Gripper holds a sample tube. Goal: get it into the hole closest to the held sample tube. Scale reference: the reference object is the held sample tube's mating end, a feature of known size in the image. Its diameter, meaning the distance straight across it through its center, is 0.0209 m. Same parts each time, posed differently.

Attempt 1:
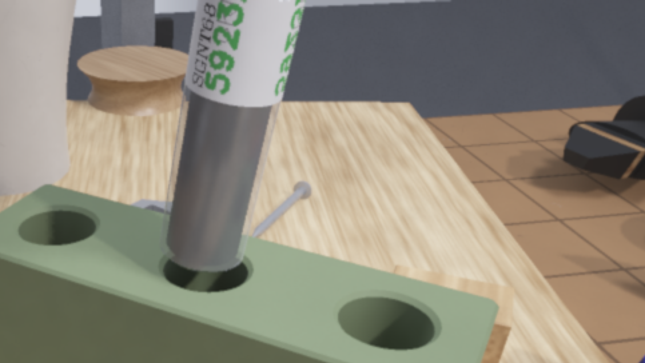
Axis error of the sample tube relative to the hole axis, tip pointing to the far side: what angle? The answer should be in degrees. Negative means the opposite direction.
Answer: 1
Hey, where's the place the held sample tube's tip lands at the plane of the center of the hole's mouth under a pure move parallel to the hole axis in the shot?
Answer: (199, 269)

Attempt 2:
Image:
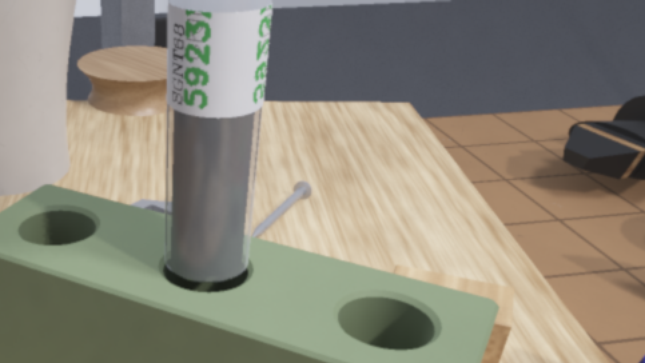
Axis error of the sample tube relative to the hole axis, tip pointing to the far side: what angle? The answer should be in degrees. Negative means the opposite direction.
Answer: 0
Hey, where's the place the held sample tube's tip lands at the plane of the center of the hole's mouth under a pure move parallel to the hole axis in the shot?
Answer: (205, 266)

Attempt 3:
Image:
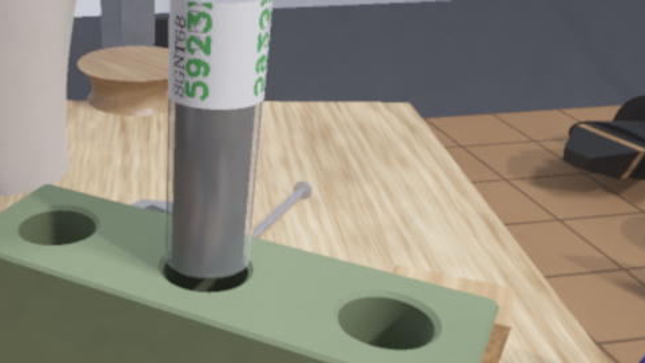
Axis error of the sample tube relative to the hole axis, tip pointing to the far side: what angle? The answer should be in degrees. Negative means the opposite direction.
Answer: -3
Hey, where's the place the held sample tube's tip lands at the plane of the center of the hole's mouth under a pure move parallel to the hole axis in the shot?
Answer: (206, 266)

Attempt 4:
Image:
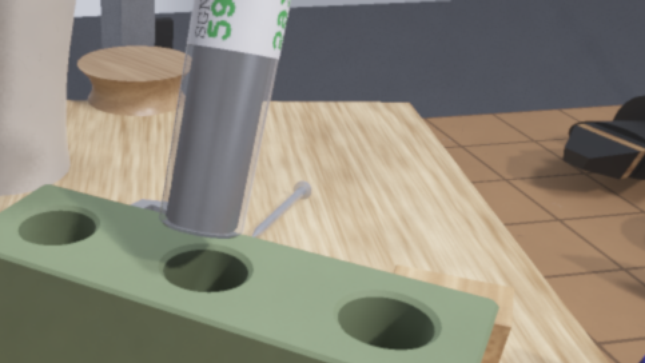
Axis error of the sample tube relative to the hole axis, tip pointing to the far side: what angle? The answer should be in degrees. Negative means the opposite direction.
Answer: -17
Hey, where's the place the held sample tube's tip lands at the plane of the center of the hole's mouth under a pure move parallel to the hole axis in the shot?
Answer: (198, 264)

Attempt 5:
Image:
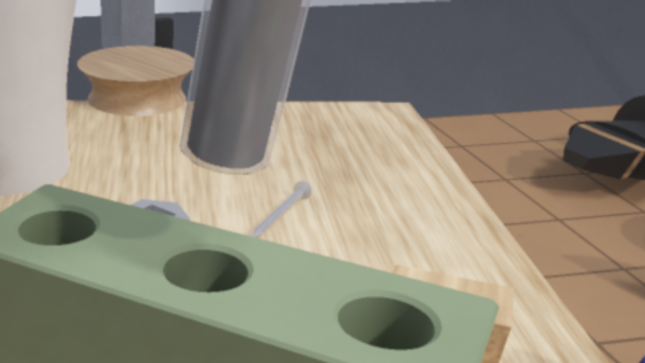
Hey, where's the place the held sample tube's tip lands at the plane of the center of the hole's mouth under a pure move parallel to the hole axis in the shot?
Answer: (217, 266)
